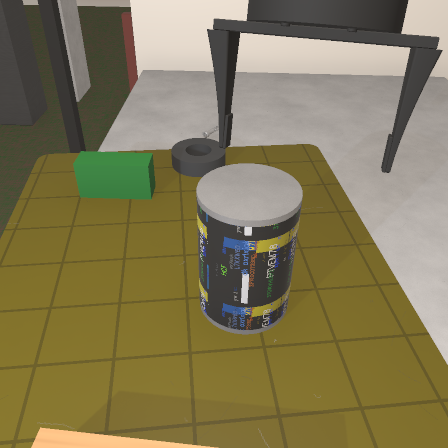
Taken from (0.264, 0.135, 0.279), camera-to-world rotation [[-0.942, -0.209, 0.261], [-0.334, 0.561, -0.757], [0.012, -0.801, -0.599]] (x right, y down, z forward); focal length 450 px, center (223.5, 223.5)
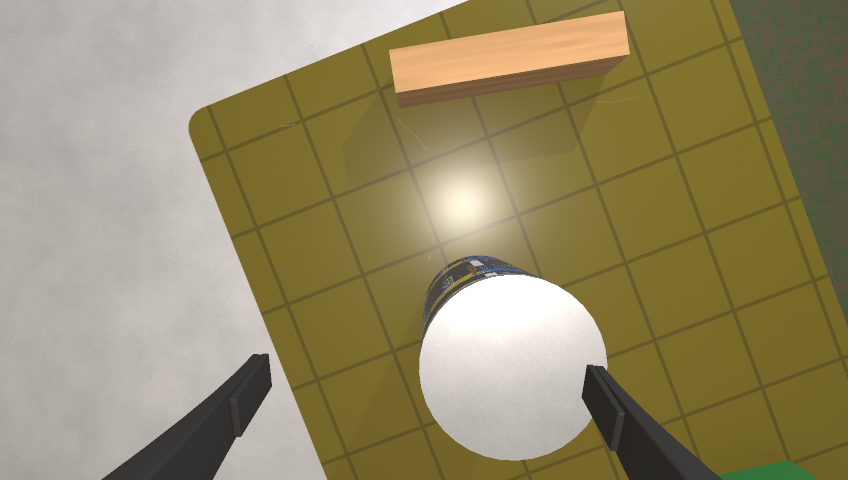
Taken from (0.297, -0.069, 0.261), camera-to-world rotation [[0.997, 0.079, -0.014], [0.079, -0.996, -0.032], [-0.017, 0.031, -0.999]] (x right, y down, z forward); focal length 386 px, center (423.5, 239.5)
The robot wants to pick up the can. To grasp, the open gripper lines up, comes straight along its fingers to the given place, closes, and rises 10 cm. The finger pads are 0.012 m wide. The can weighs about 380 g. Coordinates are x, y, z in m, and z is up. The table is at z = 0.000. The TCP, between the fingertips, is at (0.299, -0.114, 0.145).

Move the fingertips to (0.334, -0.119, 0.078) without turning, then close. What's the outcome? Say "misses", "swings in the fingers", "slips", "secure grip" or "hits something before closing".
secure grip

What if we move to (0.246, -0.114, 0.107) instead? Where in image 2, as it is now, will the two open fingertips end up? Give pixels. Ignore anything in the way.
(178, 323) and (411, 331)

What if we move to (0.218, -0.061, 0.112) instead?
(106, 187) and (349, 193)

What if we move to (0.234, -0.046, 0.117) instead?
(140, 150) and (393, 156)

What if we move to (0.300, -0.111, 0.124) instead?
(297, 339) and (562, 348)
